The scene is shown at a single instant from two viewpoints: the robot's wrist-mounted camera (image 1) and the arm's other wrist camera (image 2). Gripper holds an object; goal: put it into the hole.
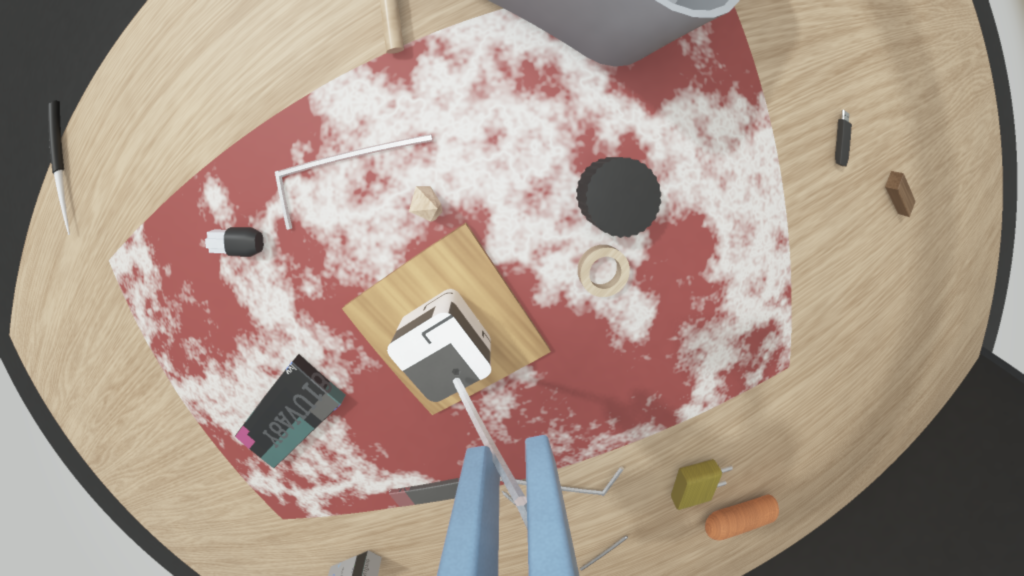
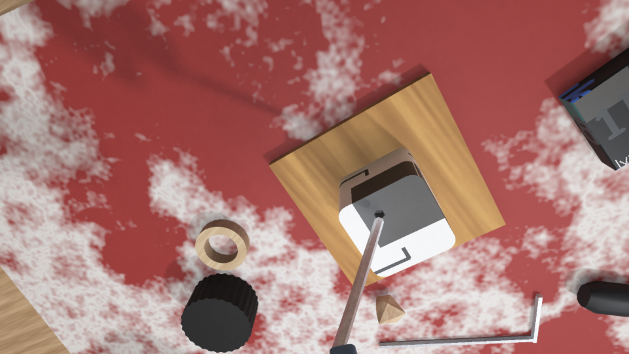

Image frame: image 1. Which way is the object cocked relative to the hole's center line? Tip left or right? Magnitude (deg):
14 degrees left
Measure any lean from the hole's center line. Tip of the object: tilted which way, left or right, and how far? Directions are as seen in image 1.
14° to the left
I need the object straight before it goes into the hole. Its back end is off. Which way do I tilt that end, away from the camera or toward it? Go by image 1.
Away from the camera.
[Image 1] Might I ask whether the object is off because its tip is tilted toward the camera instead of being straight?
No
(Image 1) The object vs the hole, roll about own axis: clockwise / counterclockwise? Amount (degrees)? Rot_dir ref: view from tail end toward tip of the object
Hard to tell from this view: probably between 30 degrees clockwise and 1 degree clockwise. A closer look or another angle would help.
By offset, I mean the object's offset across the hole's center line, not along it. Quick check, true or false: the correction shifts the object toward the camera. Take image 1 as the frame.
True
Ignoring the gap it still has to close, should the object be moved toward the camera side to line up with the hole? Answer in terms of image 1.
Yes
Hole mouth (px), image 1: (456, 372)
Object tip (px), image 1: (456, 381)
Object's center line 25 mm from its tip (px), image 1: (469, 406)
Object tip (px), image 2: (379, 220)
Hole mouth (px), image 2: (379, 214)
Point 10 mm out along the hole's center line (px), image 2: (381, 228)
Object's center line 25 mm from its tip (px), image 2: (364, 268)
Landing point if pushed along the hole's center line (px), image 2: (378, 212)
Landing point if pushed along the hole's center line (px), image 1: (457, 373)
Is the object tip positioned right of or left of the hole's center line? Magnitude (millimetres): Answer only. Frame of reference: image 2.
0.4 mm left
